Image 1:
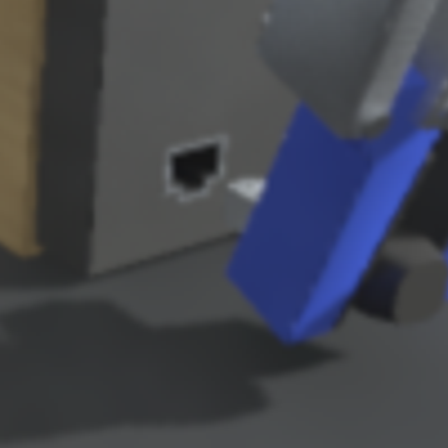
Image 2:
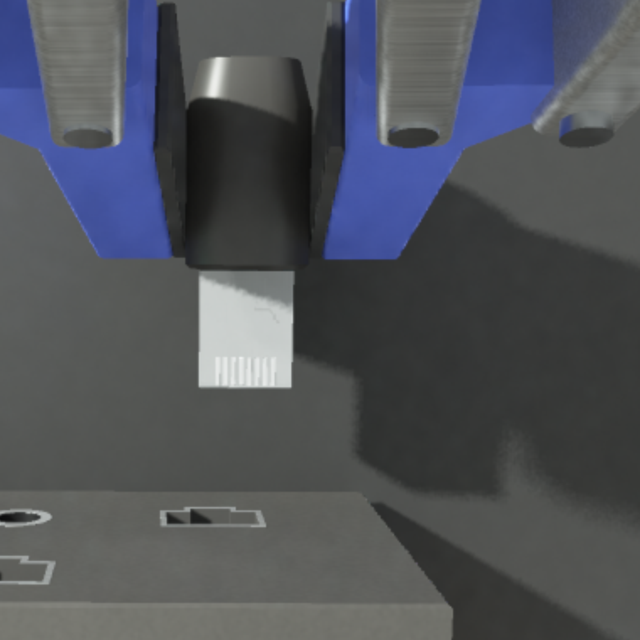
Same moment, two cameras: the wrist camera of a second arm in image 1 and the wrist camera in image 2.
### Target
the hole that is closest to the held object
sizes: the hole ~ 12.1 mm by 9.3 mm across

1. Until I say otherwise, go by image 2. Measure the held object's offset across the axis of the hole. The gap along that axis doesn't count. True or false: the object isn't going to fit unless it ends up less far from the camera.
False

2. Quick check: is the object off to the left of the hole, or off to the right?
It's off to the right.

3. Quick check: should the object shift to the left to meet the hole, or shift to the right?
It should shift to the left.

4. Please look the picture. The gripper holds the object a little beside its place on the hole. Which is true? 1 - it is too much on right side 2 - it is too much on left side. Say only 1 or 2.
1
